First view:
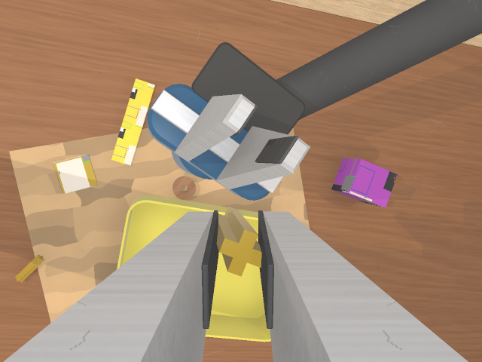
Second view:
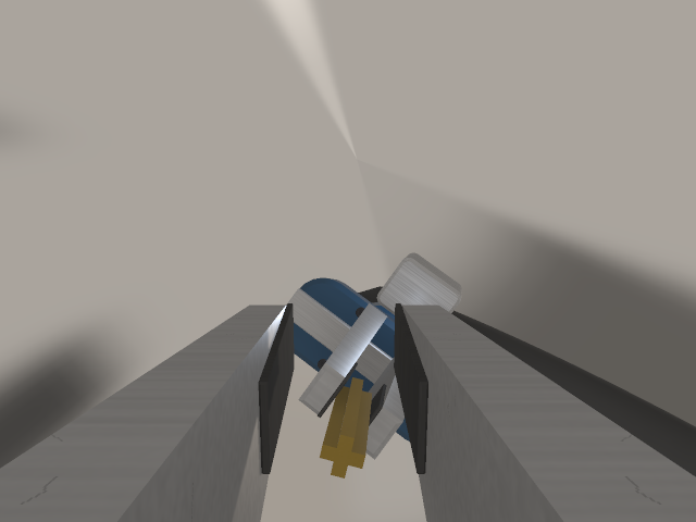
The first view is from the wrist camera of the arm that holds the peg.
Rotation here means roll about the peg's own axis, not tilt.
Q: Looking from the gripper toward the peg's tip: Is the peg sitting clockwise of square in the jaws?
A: yes

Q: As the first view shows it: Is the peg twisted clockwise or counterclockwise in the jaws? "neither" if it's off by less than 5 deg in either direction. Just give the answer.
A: clockwise

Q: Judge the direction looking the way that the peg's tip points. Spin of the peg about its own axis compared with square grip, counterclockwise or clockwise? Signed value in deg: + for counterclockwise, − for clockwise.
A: -22

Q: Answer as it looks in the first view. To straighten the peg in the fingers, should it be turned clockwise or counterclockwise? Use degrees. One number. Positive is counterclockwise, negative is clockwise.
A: +22
